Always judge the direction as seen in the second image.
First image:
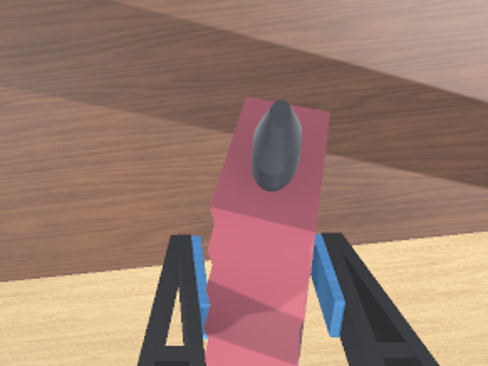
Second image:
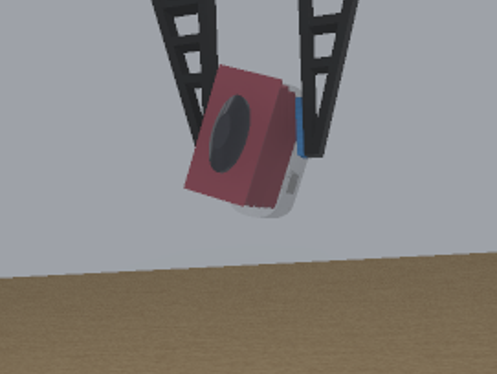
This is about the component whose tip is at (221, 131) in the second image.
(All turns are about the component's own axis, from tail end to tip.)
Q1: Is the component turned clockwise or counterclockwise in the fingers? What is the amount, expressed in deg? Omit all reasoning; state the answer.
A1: 19.9° clockwise
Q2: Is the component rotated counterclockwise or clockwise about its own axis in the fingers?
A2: clockwise
